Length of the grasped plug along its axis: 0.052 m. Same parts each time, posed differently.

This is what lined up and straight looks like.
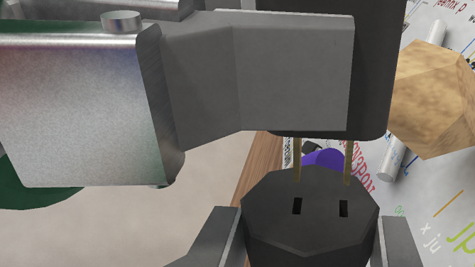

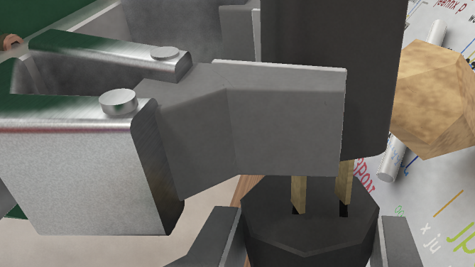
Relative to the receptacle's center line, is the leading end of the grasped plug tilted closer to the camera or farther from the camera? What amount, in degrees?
7 degrees closer
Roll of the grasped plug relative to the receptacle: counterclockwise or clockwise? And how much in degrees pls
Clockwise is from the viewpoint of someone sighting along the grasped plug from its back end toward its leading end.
26 degrees counterclockwise
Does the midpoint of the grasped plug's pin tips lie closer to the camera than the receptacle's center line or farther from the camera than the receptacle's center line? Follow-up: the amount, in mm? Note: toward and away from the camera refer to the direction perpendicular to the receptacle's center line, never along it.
2.8 mm closer
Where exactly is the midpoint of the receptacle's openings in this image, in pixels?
(320, 207)
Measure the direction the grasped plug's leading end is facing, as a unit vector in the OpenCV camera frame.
[-0.05, 0.89, 0.46]

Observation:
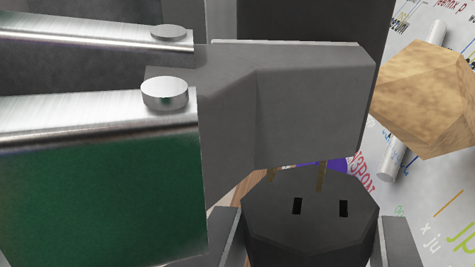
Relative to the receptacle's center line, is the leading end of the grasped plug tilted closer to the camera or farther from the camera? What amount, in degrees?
5 degrees farther
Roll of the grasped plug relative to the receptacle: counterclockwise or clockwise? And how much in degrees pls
6 degrees clockwise
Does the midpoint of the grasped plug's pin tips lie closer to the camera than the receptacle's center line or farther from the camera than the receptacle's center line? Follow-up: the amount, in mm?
0.5 mm farther
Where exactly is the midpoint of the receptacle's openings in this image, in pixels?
(320, 207)
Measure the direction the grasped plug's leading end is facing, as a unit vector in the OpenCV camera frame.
[-0.13, 0.77, 0.63]

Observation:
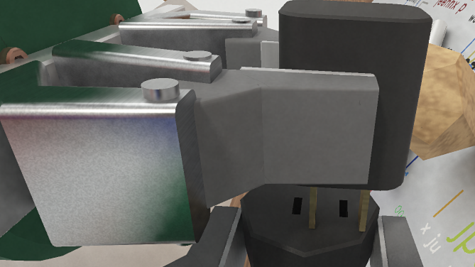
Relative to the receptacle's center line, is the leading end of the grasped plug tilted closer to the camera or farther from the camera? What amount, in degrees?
4 degrees closer
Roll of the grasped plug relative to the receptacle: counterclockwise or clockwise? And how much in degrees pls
0 degrees
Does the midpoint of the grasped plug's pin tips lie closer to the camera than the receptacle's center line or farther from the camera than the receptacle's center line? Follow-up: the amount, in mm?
6.3 mm closer
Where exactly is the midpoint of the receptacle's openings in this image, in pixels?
(320, 207)
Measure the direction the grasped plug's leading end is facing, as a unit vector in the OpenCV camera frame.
[-0.04, 0.86, 0.51]

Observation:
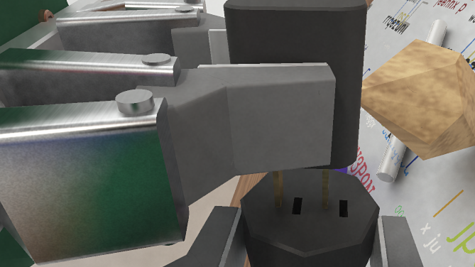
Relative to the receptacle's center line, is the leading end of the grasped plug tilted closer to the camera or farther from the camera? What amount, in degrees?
2 degrees closer
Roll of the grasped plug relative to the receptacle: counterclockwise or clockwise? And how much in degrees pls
0 degrees
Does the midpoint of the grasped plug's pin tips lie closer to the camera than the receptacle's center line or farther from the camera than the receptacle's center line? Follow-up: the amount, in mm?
1.5 mm farther
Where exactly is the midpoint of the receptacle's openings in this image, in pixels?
(320, 207)
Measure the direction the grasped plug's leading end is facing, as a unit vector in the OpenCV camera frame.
[0.00, 0.84, 0.54]

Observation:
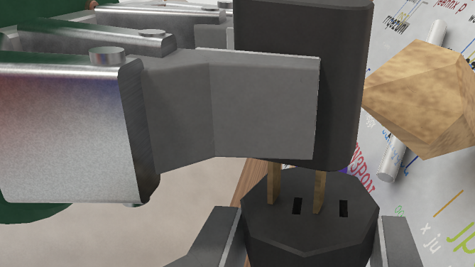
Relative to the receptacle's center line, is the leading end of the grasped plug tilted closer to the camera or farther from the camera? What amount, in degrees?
6 degrees closer
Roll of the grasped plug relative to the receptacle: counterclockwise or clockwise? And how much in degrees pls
12 degrees clockwise
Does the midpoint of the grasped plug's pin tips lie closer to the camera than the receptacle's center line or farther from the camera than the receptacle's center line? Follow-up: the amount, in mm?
0.7 mm farther
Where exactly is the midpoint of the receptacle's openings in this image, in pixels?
(320, 207)
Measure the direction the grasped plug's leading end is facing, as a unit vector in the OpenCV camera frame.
[-0.07, 0.87, 0.48]

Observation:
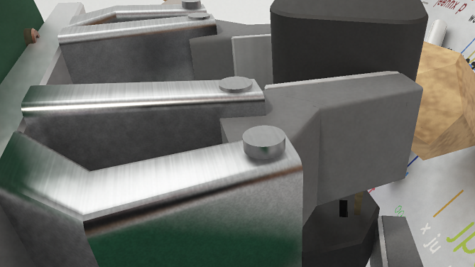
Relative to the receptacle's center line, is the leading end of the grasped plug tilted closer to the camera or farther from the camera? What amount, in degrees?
3 degrees farther
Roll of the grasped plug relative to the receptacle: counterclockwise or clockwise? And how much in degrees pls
2 degrees clockwise
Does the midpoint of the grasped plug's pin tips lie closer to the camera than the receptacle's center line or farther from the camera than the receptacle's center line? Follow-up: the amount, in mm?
1.2 mm closer
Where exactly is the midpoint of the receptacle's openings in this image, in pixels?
(320, 207)
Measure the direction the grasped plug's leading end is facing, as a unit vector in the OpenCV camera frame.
[-0.03, 0.79, 0.62]

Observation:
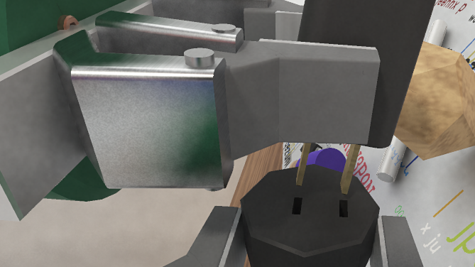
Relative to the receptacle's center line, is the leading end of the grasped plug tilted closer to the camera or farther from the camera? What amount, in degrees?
11 degrees closer
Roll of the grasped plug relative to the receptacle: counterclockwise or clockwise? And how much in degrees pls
2 degrees counterclockwise
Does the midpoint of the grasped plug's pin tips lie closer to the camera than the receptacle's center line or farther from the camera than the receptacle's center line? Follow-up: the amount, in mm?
4.8 mm farther
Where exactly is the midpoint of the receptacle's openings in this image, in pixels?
(320, 207)
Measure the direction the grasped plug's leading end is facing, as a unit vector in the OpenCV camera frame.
[-0.22, 0.90, 0.39]
